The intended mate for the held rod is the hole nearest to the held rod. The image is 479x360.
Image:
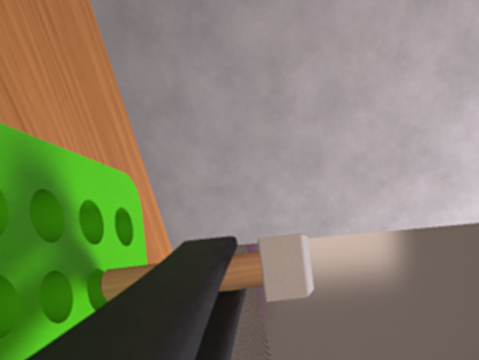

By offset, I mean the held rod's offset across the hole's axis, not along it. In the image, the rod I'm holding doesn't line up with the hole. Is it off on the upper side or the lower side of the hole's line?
upper
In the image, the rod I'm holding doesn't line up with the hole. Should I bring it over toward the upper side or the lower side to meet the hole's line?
lower
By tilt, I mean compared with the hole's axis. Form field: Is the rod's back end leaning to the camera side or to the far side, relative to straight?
The back end leans 2° to the camera side.
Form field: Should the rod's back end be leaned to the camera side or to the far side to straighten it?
The back end should be leaned 2° to the far side.
